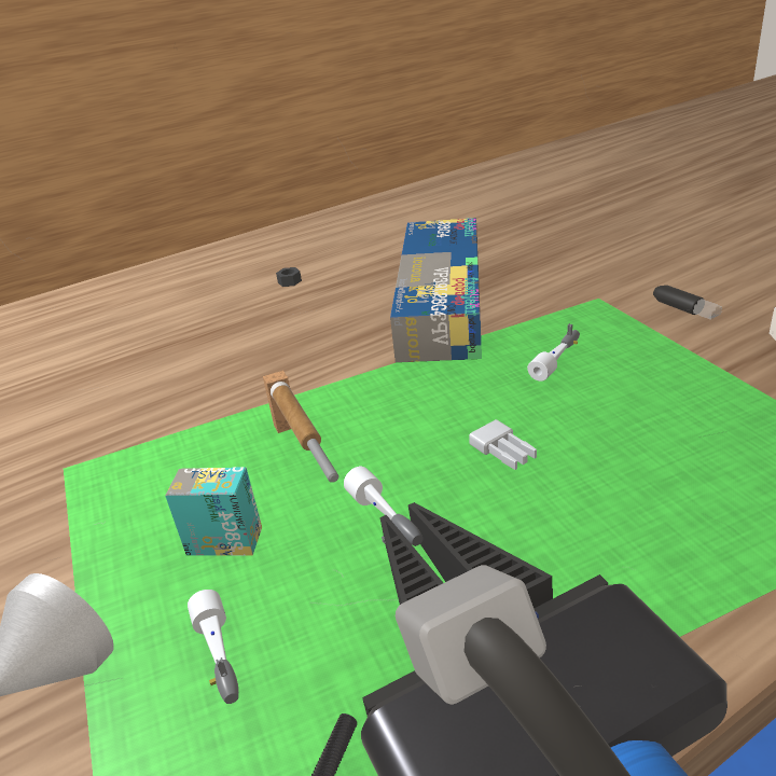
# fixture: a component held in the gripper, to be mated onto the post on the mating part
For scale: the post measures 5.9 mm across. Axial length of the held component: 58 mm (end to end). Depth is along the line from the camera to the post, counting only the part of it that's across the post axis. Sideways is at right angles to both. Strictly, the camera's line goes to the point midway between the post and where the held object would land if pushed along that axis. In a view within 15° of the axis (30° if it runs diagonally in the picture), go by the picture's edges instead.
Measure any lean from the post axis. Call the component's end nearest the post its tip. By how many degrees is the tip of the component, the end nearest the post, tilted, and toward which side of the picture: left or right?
8° to the left
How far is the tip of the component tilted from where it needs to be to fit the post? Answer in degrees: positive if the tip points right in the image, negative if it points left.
-8°
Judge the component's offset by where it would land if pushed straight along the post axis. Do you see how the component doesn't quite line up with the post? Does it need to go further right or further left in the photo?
It needs to go further left.
